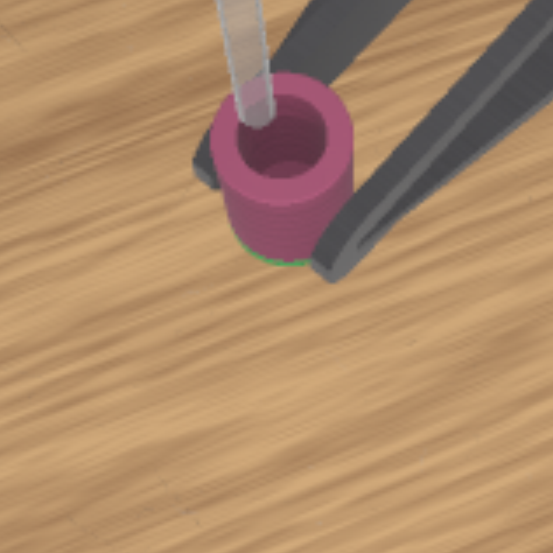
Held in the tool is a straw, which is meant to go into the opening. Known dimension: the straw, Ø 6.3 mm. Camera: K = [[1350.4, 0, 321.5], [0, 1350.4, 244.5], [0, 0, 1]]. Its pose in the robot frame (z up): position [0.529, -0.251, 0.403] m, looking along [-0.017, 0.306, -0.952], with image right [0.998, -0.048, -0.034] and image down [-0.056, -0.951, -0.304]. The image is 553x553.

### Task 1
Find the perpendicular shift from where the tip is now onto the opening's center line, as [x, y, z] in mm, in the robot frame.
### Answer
[3.8, -1.5, 0.0]

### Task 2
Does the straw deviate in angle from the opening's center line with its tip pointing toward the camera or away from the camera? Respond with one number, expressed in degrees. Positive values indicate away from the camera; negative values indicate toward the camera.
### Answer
0.0

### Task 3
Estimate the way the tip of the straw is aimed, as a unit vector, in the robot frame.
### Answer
[-0.01, -0.03, -1.00]

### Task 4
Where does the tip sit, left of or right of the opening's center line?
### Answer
left

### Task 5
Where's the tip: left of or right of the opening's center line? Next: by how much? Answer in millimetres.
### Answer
3.6 mm left

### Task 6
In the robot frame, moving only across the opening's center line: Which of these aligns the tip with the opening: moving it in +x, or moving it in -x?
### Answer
+x

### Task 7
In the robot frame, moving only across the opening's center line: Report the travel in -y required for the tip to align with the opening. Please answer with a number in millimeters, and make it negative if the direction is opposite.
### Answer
+1.5

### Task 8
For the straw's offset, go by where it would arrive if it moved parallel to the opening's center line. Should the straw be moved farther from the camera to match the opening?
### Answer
No

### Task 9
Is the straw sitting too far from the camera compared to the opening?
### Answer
Yes

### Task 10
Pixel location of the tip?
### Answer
(256, 110)

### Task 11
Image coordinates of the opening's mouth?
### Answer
(281, 136)

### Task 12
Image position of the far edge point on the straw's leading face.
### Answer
(253, 93)

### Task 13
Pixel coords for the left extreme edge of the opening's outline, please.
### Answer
(236, 142)

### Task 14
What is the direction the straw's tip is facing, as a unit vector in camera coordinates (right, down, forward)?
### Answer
[0.02, 0.33, 0.94]

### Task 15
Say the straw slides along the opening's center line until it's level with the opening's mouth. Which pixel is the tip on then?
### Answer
(259, 129)

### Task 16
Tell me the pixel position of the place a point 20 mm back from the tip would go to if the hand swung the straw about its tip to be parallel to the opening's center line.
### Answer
(247, 55)

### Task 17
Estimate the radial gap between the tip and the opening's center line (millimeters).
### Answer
4.1
